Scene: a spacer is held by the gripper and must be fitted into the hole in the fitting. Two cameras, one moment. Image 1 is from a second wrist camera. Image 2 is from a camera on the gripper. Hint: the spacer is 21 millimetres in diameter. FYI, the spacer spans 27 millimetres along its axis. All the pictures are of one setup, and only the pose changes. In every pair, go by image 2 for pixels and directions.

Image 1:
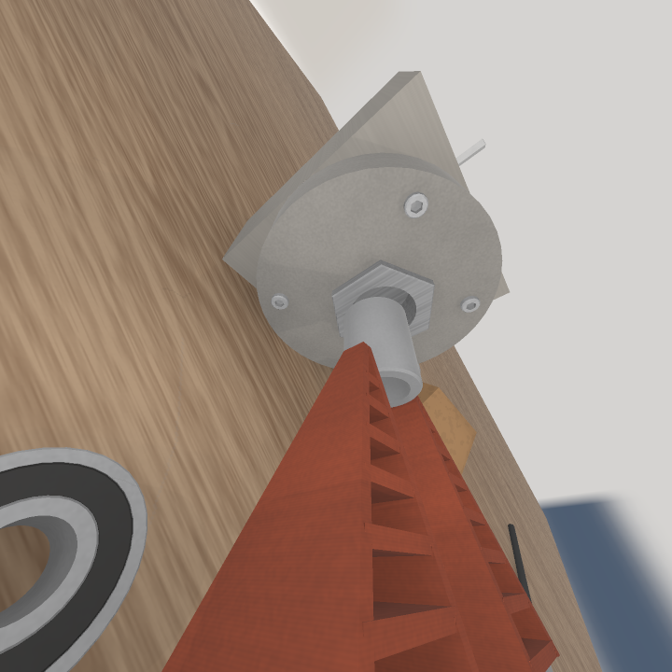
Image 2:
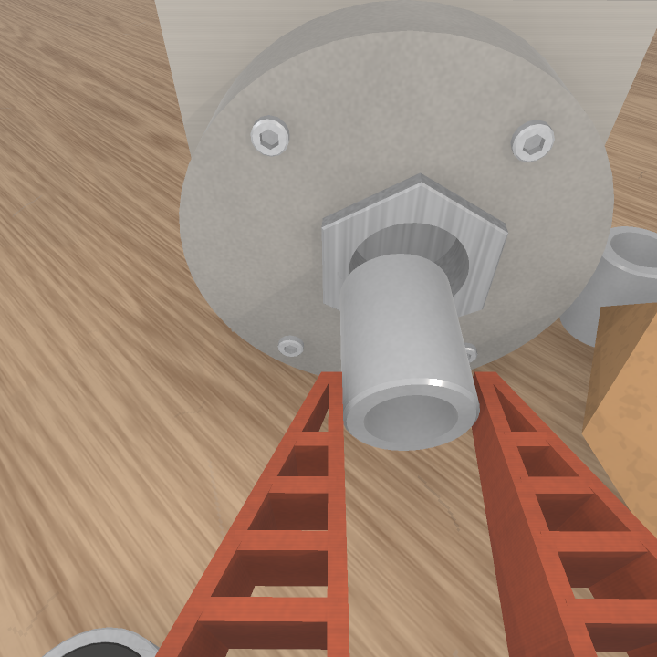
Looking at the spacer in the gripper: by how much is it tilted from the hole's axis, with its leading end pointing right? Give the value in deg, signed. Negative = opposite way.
-3.0

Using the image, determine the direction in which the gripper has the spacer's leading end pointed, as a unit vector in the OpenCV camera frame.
[0.01, -0.74, 0.67]

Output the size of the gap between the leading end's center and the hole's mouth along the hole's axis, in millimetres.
4.4 mm

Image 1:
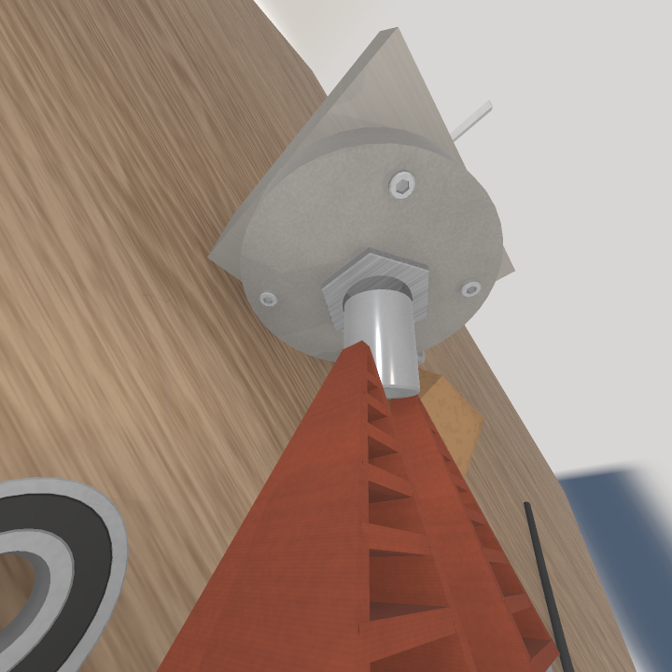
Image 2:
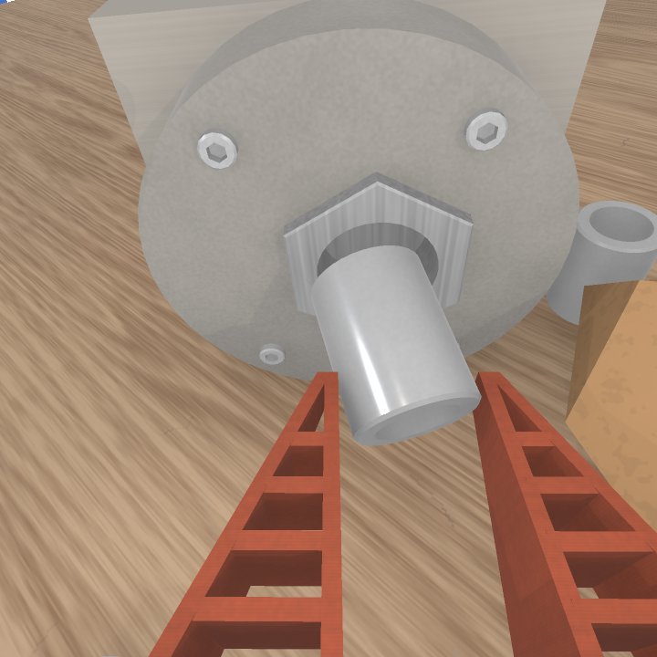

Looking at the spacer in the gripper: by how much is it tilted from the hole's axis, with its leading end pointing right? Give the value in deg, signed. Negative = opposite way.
-13.6

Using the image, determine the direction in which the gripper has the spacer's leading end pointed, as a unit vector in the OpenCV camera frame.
[-0.26, -0.85, 0.46]

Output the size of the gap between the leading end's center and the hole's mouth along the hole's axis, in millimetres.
4.2 mm

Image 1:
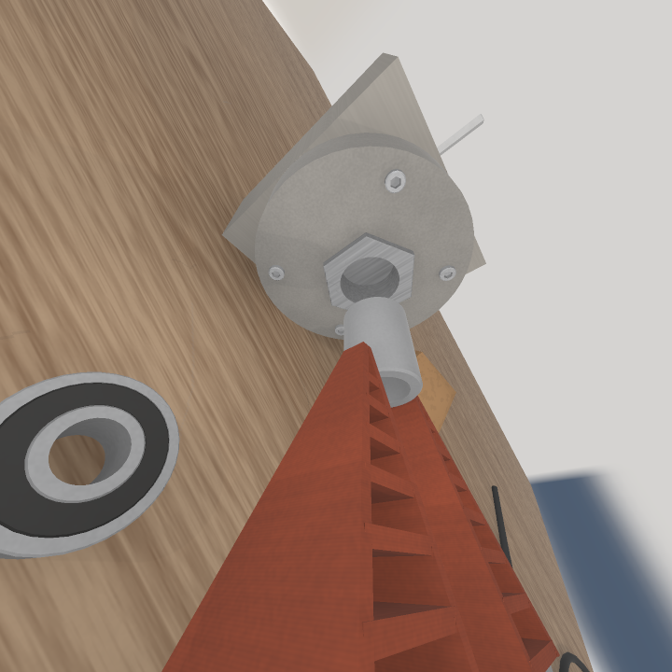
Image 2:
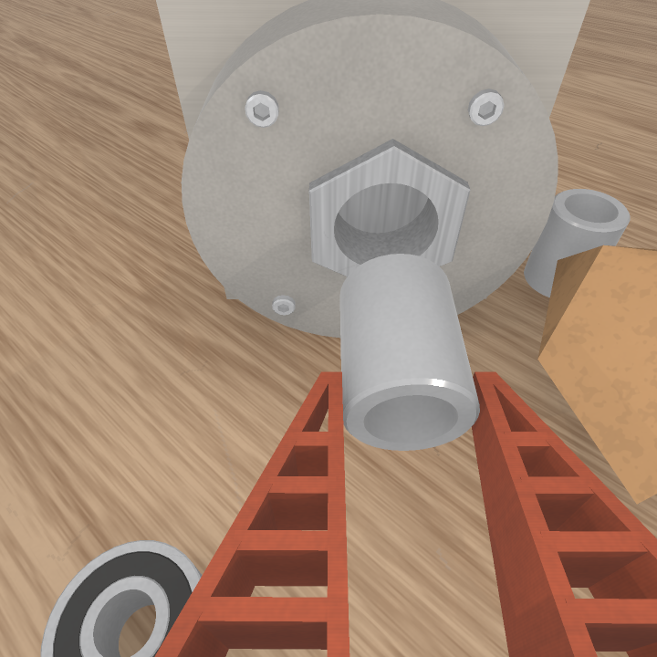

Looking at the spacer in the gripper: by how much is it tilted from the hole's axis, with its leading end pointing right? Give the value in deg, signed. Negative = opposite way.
0.0

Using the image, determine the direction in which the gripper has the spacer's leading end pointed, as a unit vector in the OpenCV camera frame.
[0.01, -0.74, 0.67]

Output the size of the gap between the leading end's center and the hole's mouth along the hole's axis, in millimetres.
21.0 mm
